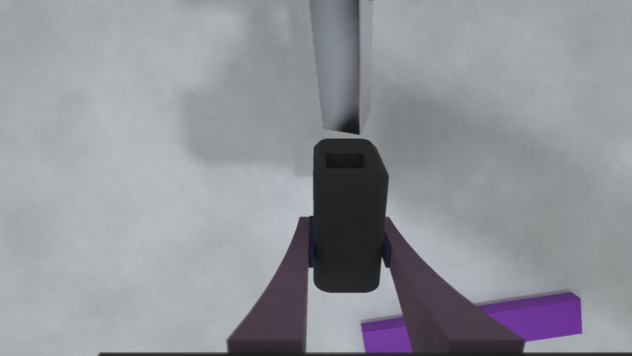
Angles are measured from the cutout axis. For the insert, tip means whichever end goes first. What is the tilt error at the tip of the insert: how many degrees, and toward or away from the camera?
24.9° away from the camera
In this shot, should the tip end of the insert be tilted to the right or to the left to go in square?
It should be tilted to the left.
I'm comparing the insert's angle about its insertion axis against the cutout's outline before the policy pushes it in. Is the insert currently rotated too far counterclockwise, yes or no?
No.
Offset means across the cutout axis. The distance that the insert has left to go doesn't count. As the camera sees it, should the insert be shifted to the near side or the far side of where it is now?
the near side
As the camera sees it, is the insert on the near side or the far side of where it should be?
the far side
